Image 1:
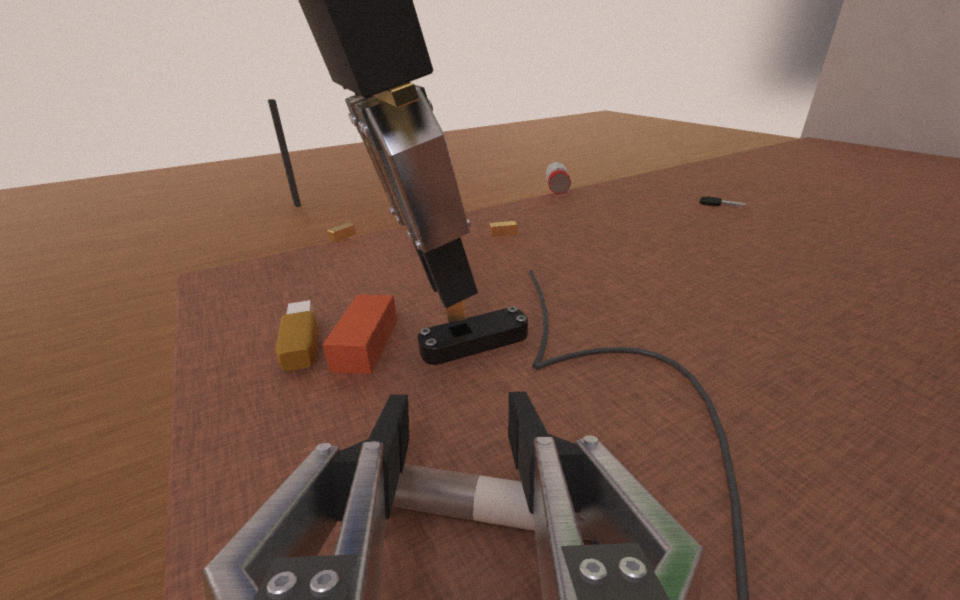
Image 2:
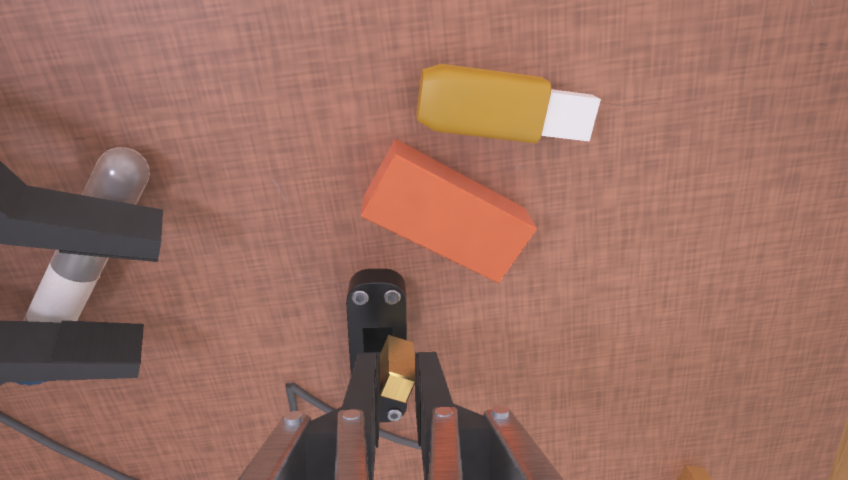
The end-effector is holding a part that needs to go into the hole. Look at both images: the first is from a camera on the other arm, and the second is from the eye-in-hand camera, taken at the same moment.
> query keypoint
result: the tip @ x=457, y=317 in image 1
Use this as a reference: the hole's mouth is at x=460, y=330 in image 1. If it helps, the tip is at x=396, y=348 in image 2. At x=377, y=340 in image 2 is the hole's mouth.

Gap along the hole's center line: 5.0 mm
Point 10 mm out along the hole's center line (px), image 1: x=459, y=316
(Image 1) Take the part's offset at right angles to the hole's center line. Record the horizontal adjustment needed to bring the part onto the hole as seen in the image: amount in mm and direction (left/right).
1.6 mm right
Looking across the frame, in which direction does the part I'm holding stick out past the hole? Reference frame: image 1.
To the left.
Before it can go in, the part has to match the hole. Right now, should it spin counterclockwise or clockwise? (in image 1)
counterclockwise
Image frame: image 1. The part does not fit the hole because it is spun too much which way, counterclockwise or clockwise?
clockwise
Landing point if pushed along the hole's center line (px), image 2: x=396, y=341
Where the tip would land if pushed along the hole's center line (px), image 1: x=457, y=323
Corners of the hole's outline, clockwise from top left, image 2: x=362, y=328, x=392, y=327, x=392, y=351, x=363, y=352
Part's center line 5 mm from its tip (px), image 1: x=455, y=310
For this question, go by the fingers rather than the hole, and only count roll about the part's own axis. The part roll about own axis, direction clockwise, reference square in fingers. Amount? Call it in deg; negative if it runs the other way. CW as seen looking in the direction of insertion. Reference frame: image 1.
21
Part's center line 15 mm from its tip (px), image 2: x=397, y=371
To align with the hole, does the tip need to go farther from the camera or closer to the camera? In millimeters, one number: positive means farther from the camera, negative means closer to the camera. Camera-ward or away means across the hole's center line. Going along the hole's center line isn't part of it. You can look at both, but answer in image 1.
-7.0
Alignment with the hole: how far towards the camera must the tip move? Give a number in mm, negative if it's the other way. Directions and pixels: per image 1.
7.0
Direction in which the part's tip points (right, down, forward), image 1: [0.11, 0.85, 0.52]
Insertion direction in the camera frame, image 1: [0.03, 0.86, 0.51]
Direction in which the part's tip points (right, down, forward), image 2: [-0.07, -0.35, 0.93]
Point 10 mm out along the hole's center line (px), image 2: x=377, y=355
